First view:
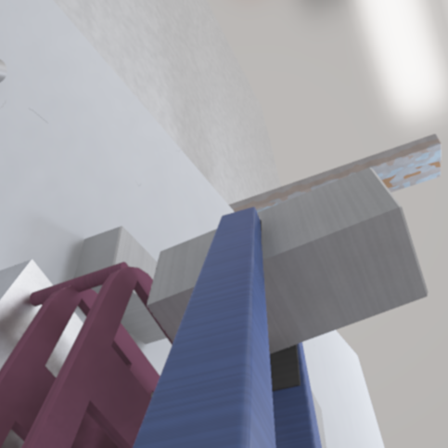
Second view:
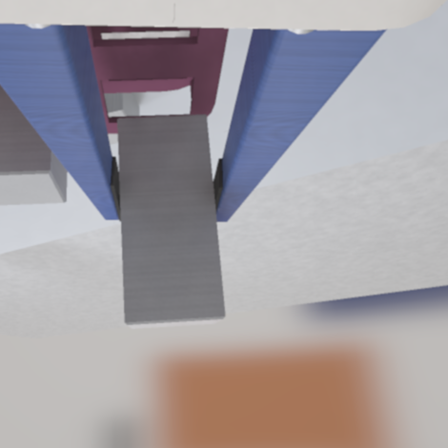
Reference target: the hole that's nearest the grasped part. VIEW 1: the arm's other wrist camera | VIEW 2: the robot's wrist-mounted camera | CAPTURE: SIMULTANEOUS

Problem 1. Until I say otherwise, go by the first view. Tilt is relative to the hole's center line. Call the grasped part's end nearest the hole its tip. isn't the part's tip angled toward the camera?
yes
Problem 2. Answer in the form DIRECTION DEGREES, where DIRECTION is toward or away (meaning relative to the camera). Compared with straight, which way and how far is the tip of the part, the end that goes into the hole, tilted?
toward 3
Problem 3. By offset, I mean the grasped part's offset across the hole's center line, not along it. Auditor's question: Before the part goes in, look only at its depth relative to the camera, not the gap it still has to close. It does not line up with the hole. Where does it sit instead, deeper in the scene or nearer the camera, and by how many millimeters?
Deeper in the scene, 1.4 mm
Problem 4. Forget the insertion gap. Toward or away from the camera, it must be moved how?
Toward the camera
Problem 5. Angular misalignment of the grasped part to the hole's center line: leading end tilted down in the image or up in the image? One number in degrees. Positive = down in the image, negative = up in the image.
4
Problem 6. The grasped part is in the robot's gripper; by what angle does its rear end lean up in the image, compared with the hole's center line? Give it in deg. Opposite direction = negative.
4
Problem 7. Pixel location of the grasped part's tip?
[177, 314]
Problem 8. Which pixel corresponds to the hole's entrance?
[152, 347]
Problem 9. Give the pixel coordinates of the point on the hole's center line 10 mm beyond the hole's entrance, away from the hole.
[181, 339]
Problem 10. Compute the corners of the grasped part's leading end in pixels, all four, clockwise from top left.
[159, 255], [200, 320], [196, 376], [146, 306]
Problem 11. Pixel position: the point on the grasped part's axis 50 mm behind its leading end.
[325, 257]
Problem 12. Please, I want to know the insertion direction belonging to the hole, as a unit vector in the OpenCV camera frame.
[-0.93, 0.33, 0.17]
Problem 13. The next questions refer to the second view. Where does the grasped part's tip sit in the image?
[161, 132]
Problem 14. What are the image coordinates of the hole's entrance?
[148, 101]
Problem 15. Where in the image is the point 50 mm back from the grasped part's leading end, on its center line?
[169, 257]
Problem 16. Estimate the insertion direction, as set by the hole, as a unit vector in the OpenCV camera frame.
[-0.05, -0.94, 0.33]
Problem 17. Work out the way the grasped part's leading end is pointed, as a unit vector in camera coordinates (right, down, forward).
[-0.06, -0.97, 0.25]
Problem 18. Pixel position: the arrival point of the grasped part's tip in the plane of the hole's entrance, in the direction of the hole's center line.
[160, 111]
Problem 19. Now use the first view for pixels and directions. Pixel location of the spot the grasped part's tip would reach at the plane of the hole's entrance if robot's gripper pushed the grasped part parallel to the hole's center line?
[150, 322]
